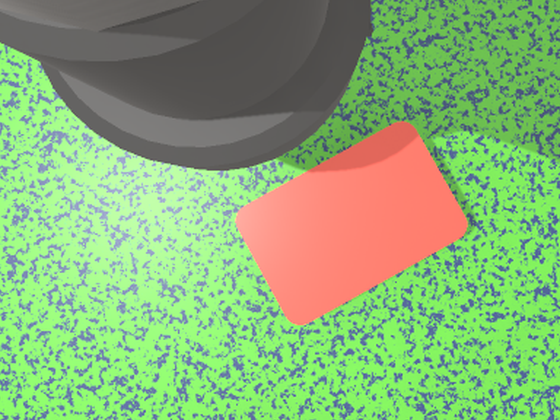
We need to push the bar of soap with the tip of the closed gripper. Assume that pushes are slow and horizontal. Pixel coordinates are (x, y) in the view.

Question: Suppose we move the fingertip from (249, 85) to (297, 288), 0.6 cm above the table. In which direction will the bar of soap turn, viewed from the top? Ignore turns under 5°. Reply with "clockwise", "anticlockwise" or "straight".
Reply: anticlockwise
